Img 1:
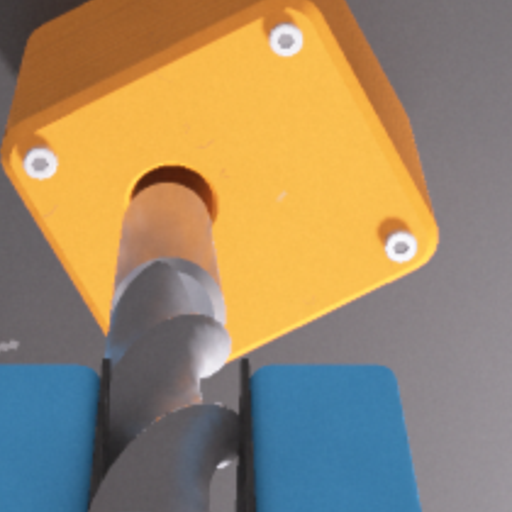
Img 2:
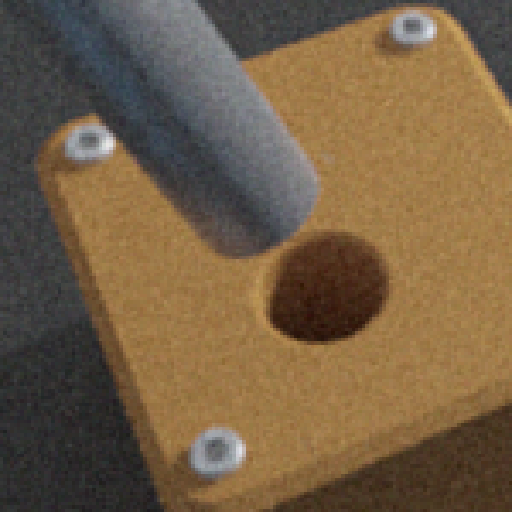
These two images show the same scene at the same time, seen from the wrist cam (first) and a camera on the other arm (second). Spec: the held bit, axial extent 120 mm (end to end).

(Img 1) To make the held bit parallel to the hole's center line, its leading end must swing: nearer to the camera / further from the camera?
nearer

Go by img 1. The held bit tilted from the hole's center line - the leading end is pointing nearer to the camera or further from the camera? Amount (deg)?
20 degrees further

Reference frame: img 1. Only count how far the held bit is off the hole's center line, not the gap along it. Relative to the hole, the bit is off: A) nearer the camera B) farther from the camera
A

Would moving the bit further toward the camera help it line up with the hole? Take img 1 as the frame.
No
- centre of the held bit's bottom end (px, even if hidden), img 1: [166, 226]
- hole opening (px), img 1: [171, 205]
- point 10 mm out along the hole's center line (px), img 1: [169, 243]
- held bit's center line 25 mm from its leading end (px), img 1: [166, 263]
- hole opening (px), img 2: [321, 287]
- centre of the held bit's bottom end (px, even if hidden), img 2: [264, 211]
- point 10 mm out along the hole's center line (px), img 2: [311, 225]
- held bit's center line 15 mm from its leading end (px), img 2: [180, 103]
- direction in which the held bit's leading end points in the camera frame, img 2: [0.32, 0.62, 0.72]
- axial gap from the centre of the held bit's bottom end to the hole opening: 12.5 mm
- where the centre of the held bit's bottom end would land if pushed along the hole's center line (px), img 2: [279, 289]
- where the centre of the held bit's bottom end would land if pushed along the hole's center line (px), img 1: [168, 180]

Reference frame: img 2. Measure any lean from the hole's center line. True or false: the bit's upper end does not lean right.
true

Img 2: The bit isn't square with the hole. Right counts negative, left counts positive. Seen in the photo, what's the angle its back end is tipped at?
19°
